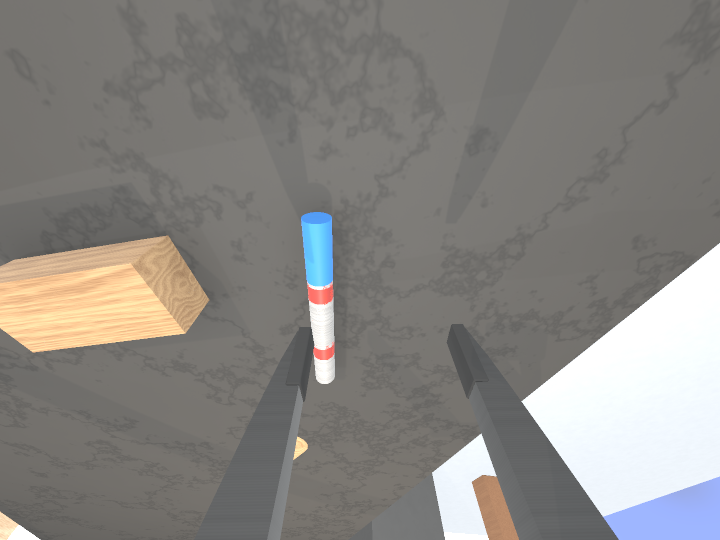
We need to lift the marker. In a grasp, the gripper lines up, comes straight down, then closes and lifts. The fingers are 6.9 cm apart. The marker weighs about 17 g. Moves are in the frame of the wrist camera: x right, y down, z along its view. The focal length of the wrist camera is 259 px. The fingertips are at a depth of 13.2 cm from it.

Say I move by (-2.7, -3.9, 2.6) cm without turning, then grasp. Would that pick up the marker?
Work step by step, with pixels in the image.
Open fingertips: (276, 261) and (388, 259)
Their height above the table: 0.4 cm
Way in: clear.
The fingers overlap it by 1.3 cm from their tips.
Width at the pads: 1.7 cm
Once gripped, the pads press on it head-on.
Weight: about 17 g
Center of mass: (322, 313), 4.0 cm horizontally from the middle of where it's gripped
The pads can hold that.
Answer: Yes

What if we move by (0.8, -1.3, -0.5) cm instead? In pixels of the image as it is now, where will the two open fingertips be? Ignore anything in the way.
(327, 312) and (468, 310)

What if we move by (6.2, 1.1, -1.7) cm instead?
(446, 371) and (602, 368)

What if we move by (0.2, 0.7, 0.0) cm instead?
(317, 350) and (452, 348)

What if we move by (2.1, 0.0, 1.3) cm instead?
(354, 329) and (477, 327)

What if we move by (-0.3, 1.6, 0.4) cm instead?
(309, 364) and (441, 362)

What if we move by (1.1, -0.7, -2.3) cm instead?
(328, 332) and (492, 329)
